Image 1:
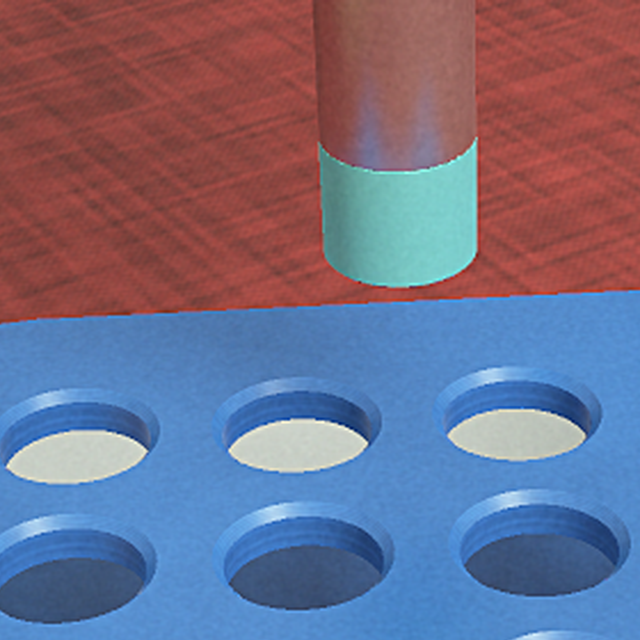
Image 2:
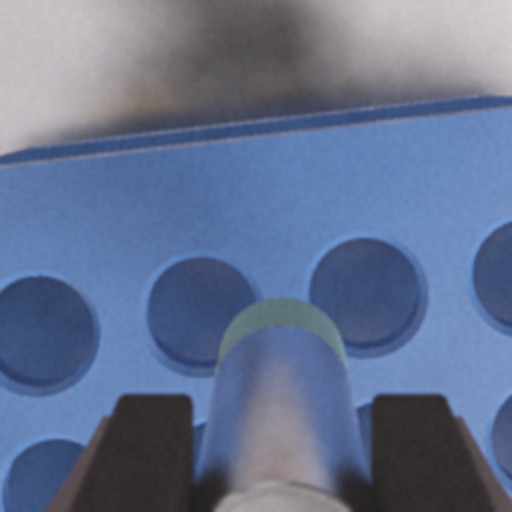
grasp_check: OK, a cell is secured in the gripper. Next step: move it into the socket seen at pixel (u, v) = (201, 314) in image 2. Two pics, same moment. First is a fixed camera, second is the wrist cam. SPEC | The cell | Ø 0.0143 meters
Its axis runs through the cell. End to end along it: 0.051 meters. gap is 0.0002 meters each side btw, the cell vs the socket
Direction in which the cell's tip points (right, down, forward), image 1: [0.01, 0.78, 0.63]
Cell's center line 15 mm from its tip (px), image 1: [396, 104]
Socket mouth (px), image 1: [296, 423]
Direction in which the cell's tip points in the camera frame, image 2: [0.00, 0.00, 1.00]
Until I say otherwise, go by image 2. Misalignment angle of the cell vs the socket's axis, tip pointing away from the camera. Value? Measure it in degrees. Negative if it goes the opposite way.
0
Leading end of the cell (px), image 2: [282, 358]
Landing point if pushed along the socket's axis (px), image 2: [282, 313]
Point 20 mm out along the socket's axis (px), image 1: [286, 243]
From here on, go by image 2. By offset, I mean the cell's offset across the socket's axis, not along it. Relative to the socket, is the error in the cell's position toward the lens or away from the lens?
Toward the lens
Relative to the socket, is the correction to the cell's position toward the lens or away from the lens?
Away from the lens
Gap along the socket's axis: 19.3 mm
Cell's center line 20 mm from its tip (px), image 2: [282, 424]
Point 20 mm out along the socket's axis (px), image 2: [187, 362]
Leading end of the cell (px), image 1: [400, 251]
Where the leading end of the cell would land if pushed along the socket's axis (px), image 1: [405, 424]
